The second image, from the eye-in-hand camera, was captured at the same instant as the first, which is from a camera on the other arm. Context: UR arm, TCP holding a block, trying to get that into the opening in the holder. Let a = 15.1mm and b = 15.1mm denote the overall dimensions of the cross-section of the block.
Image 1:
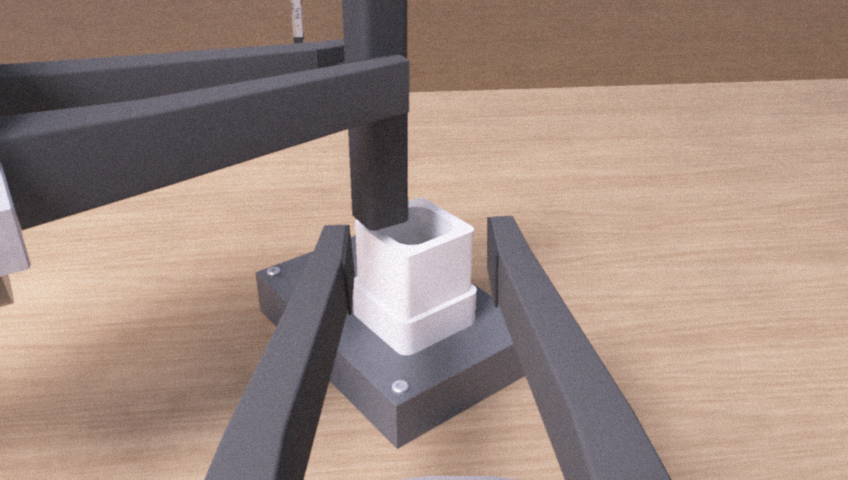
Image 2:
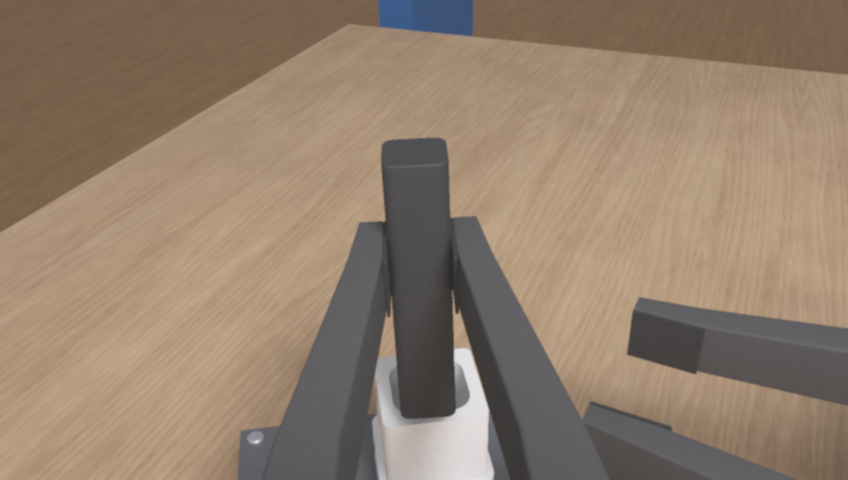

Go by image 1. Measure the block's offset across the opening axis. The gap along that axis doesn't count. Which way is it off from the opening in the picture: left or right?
Left
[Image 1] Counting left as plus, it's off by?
11 mm
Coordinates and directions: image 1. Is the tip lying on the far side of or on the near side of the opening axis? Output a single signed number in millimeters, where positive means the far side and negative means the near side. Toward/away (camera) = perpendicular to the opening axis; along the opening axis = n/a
-6
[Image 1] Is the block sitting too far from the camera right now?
No
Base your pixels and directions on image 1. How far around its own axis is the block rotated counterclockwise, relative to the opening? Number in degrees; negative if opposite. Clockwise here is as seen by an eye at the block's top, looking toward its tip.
-7
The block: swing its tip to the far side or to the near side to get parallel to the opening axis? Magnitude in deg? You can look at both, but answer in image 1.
Far side, 1 deg
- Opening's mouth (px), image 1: (414, 225)
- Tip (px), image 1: (380, 217)
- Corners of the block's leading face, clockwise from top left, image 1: (349, 213), (388, 203), (411, 221), (370, 232)
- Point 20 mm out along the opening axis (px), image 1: (414, 172)
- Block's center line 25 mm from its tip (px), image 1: (378, 146)
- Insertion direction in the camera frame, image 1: [-0.01, 0.86, 0.52]
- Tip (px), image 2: (427, 399)
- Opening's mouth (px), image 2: (428, 385)
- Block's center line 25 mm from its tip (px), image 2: (423, 327)
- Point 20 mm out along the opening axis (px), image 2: (427, 331)
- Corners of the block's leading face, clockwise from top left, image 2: (400, 382), (453, 379), (456, 417), (400, 420)
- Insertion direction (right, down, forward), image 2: [0.02, 0.85, 0.52]
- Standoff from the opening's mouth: 6 mm
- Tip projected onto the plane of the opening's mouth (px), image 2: (428, 416)
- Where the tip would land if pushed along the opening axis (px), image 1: (380, 233)
